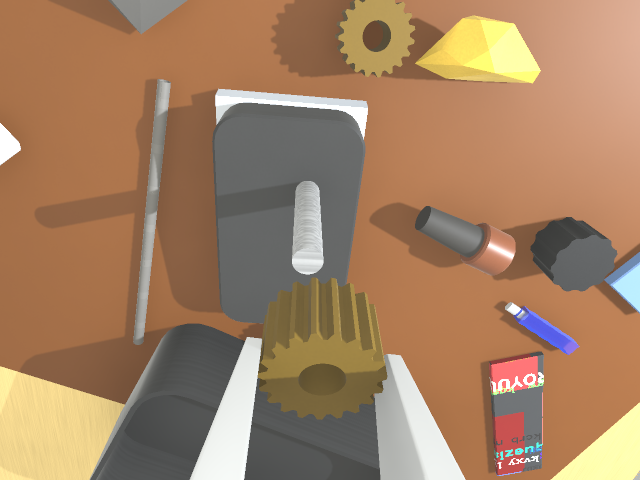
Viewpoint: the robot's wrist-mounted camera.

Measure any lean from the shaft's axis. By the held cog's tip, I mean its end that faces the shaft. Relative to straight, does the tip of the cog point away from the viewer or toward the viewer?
toward
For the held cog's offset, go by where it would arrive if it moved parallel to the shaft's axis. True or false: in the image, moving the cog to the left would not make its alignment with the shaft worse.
True
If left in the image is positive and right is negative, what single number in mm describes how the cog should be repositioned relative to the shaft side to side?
+3.3 mm
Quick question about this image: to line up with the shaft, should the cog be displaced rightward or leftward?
It should be displaced leftward.
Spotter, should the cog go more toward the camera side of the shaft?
No
